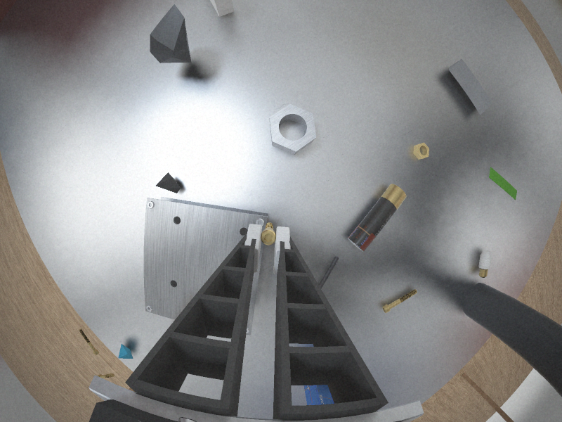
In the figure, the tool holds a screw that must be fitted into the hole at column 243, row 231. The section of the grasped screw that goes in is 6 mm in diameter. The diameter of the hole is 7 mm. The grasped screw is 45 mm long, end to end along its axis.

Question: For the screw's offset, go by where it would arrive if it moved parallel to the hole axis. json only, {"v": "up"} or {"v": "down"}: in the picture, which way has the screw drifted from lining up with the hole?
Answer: {"v": "up"}

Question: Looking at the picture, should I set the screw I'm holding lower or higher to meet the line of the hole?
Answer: lower

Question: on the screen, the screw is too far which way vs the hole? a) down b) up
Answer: b

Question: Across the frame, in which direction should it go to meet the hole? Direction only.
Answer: left

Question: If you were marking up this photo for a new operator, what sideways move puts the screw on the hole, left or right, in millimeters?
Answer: Left, 21.0 mm
